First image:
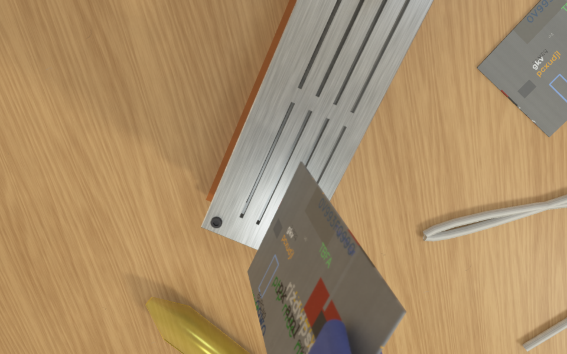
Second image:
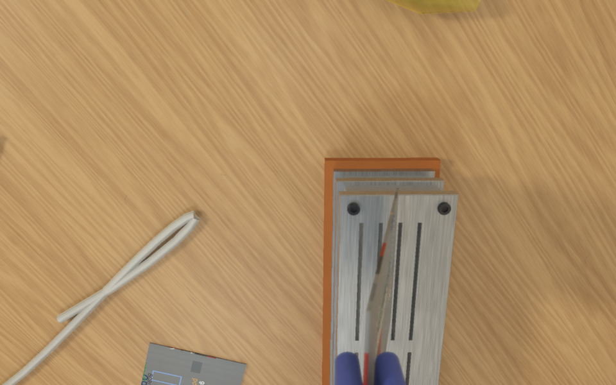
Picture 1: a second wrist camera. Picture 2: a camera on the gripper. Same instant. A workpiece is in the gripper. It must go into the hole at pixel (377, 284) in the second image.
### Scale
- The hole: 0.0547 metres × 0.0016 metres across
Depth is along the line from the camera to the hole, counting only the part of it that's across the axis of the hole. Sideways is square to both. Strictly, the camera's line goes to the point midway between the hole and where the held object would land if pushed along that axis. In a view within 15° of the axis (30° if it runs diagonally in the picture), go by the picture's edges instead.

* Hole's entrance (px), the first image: [299, 177]
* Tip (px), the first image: [273, 218]
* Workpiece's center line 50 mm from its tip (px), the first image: [306, 299]
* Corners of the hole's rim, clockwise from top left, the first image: [325, 119], [328, 120], [275, 230], [272, 229]
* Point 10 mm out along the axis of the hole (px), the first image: [300, 184]
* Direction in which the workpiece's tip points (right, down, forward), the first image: [-0.22, -0.41, 0.89]
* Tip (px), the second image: [393, 255]
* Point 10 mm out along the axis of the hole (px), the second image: [381, 296]
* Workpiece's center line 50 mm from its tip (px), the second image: [380, 328]
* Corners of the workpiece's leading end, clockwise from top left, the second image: [396, 191], [398, 191], [391, 314], [388, 314]
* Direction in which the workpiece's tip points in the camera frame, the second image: [0.25, -0.29, 0.93]
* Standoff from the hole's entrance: 9.9 mm
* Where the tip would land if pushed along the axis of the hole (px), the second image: [389, 244]
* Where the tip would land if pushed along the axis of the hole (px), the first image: [274, 209]
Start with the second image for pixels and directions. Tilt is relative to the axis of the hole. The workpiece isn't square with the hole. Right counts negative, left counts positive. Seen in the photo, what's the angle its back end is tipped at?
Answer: 14°
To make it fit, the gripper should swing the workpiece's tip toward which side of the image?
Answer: Left
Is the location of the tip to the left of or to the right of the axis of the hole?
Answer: Right
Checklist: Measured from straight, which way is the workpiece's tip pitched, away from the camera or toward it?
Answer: The tip is pitched 6° away from the camera.
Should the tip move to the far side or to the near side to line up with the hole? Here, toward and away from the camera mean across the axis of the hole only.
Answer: Far side
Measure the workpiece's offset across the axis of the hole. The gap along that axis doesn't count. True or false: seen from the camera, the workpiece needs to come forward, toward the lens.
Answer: False
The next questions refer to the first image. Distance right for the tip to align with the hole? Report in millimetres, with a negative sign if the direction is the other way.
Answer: 10.6
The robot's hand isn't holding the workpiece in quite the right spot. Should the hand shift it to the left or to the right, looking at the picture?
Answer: It should shift it to the right.
